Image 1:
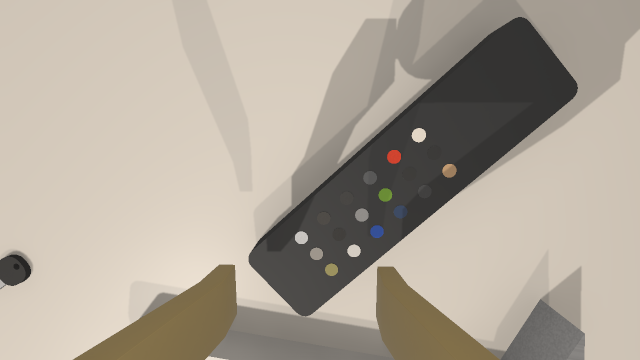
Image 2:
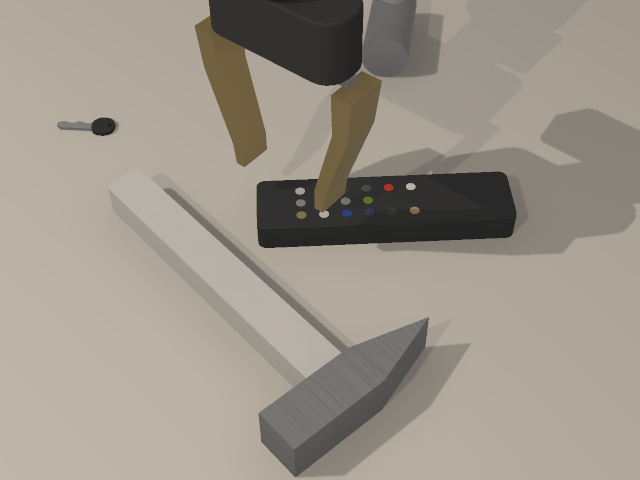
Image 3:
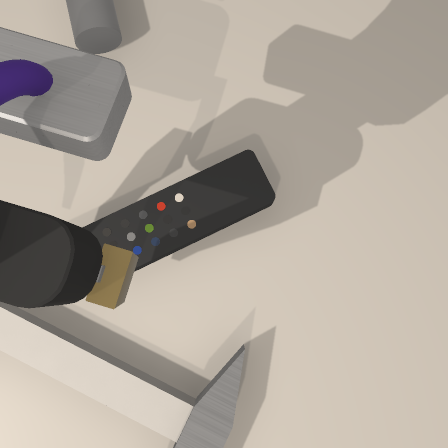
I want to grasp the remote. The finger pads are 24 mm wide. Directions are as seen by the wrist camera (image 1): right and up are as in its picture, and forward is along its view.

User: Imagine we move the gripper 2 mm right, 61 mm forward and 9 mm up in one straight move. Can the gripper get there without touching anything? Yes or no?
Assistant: No
